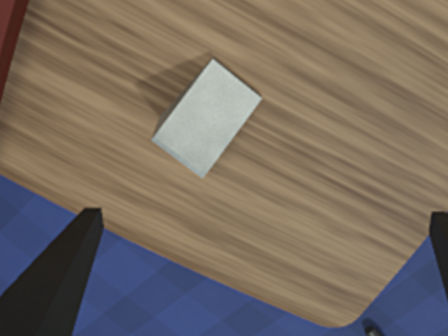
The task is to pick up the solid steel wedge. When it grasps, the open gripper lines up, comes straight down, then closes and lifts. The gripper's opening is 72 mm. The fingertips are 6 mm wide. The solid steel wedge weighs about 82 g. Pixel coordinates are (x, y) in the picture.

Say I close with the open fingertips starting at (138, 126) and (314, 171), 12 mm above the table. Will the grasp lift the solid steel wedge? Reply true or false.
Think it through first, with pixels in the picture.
Way in: clear.
The fingers overlap it by 8 mm from their tips.
Width at the pads: 26 mm
Once gripped, the pads press on it about 5° from head-on.
Weight: about 82 g
Center of mass: (201, 121), 9 mm horizontally from the middle of where it's gripped
The pads can hold that.
Answer: true
